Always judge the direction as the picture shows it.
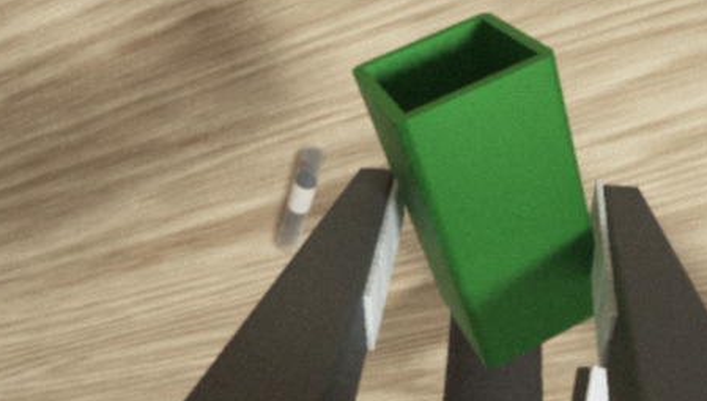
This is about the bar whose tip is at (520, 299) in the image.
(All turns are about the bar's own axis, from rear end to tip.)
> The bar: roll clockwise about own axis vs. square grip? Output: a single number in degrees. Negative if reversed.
-27.7

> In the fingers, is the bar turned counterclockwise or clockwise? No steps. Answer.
counterclockwise
